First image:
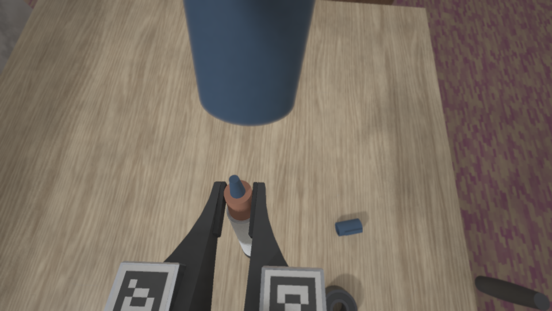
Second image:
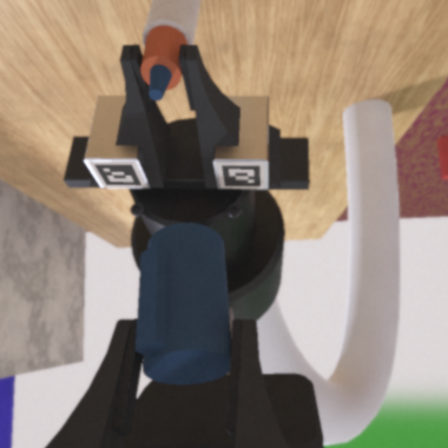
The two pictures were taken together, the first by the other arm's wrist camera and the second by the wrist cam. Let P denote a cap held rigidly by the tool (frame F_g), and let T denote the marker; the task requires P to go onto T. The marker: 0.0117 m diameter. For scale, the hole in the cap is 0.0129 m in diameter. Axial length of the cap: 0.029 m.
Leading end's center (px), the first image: (248, 96)
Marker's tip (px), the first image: (233, 178)
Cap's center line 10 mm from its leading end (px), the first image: (249, 37)
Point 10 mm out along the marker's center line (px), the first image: (228, 161)
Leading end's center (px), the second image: (186, 245)
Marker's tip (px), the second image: (156, 95)
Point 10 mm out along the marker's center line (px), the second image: (150, 122)
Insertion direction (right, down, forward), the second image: [0.02, -0.84, 0.54]
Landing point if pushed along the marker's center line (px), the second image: (202, 122)
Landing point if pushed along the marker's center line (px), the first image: (263, 202)

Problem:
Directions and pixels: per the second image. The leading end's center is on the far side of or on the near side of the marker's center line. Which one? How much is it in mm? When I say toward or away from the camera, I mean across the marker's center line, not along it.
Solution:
5.3 mm to the far side

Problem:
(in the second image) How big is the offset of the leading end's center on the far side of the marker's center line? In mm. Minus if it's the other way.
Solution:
5.3

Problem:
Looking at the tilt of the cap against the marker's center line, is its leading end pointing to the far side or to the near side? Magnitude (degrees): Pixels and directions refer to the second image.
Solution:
5° to the far side

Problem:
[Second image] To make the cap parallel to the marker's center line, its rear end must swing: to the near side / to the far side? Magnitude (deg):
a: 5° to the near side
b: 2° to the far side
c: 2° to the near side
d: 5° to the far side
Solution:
d

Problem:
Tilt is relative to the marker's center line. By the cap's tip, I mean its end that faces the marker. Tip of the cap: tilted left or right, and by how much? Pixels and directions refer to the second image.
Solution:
Left by 6°

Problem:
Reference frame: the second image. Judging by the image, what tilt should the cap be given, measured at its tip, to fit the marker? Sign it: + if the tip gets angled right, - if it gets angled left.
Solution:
6°

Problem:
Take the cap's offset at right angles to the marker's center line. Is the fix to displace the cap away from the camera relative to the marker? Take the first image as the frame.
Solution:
Yes
